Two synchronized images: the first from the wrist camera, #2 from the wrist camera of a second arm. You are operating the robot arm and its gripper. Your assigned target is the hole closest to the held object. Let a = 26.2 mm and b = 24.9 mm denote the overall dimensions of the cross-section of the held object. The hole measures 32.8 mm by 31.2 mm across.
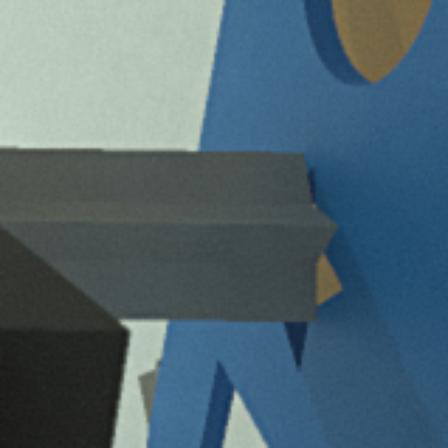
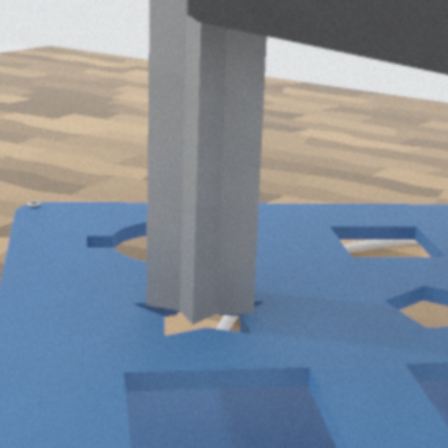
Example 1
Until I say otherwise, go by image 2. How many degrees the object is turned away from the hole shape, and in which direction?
19.9° counterclockwise
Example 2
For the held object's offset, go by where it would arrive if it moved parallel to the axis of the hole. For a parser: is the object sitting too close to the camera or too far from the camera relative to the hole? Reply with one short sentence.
It is too far from the camera.
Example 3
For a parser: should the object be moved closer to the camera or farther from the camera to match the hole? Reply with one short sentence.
It should be moved closer to the camera.
